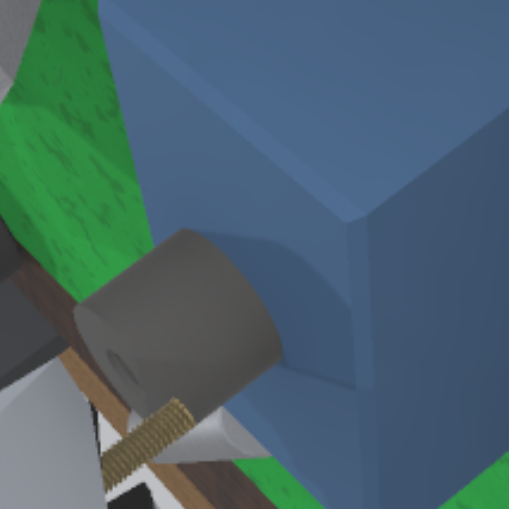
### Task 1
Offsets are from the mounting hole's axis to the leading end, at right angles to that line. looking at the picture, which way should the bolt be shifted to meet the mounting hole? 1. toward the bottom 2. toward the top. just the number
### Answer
2
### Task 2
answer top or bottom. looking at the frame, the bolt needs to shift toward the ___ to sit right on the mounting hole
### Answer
top
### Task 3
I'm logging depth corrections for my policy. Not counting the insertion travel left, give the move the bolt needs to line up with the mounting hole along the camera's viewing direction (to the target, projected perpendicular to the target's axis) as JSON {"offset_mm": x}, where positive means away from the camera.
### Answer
{"offset_mm": 10.1}
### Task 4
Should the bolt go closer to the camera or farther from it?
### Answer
Farther
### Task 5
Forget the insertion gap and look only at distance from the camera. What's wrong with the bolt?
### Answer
Too close to the camera.
